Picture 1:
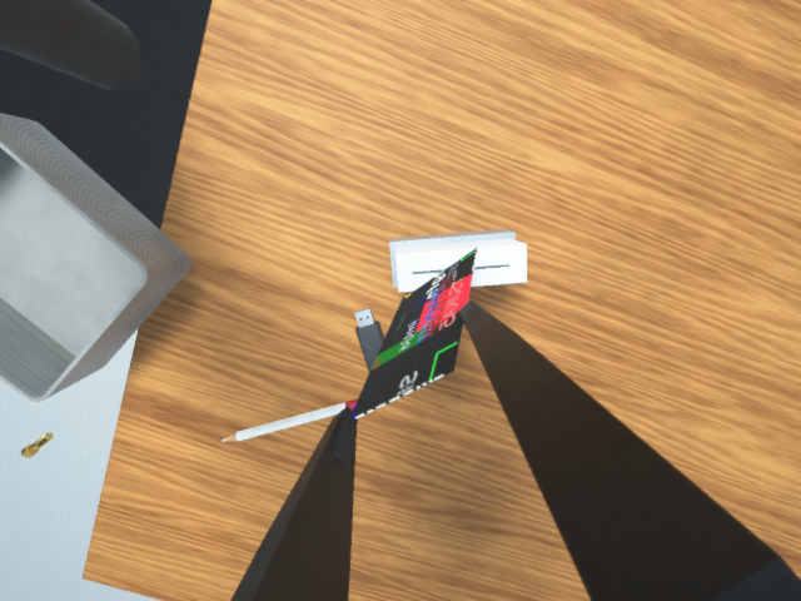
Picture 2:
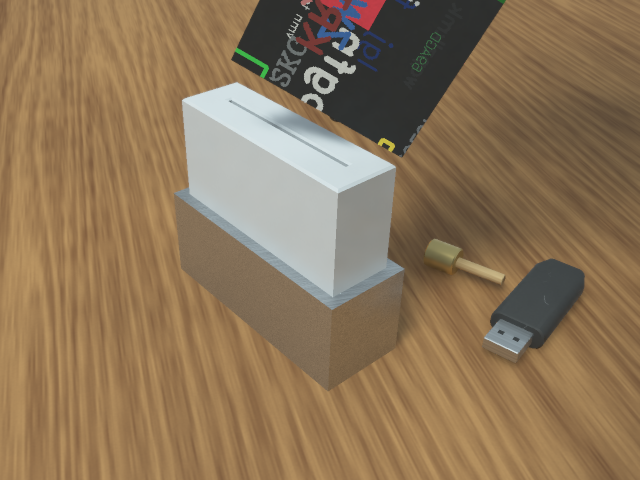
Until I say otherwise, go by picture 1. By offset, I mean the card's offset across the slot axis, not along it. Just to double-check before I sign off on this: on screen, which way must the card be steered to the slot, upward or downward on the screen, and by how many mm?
Upward, 1 mm
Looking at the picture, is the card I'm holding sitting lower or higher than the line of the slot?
lower
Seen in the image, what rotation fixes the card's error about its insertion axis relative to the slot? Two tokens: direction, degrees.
clockwise 38
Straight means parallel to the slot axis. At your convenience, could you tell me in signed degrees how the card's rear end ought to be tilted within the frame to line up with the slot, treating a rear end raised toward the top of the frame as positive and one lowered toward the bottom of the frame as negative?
+21°
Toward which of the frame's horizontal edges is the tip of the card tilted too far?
Toward the top edge
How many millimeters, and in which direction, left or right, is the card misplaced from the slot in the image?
14 mm, left
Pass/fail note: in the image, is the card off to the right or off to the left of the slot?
Off to the left
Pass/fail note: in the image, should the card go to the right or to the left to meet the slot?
To the right
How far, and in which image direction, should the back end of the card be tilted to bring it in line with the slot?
15° to the right
